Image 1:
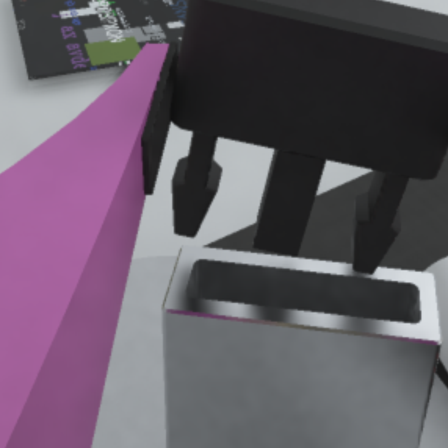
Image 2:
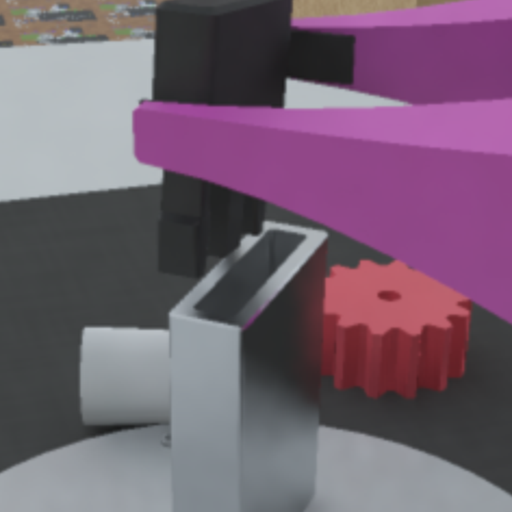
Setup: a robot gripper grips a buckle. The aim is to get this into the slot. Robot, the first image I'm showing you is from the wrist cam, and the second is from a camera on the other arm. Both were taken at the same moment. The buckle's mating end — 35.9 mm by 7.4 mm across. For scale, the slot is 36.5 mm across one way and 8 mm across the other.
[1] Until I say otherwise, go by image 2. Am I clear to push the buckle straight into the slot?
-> Not yet. Swing the buckle's rear end 3.3° left and 8.3° toward the camera, pivoting on its lower end. Shift the buckle 7 mm right and 3 mm away from the camera. Then push it straight in.

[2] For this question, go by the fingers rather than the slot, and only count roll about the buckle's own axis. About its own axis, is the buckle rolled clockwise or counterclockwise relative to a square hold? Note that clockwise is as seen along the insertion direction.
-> Clockwise

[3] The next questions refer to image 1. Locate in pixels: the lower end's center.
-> (276,237)

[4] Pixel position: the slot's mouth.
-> (303,290)

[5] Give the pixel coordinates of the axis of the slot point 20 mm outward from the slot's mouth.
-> (312,191)

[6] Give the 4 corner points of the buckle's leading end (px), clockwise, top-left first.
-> (182,201), (372,240), (374,275), (172,234)

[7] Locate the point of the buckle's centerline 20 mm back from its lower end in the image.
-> (303,140)

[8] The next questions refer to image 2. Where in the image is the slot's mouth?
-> (253,269)

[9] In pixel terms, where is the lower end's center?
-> (213,250)

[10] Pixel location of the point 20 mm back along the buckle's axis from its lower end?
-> (220,137)

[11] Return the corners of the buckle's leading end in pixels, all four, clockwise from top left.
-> (156,271), (226,225), (263,232), (198,279)

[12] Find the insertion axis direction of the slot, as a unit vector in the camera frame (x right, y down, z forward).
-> [-0.02, 0.87, 0.50]

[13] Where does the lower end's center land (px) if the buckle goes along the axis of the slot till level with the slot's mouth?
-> (213,276)

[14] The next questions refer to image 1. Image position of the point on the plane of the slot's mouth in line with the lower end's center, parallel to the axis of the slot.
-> (274,260)

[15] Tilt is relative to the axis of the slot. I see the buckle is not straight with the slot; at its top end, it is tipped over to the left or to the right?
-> It is tipped to the right.

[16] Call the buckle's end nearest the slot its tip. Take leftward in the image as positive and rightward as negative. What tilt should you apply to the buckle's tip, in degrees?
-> -8.9°
